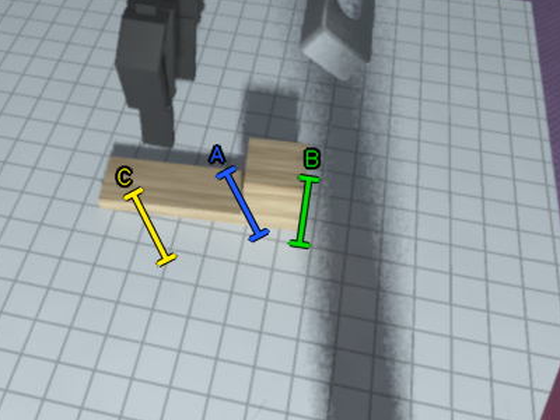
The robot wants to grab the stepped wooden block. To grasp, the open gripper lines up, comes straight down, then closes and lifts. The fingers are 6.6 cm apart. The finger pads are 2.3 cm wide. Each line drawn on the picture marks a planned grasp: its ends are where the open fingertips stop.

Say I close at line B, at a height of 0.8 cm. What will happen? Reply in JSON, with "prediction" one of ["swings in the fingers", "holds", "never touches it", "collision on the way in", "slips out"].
{"prediction": "holds"}
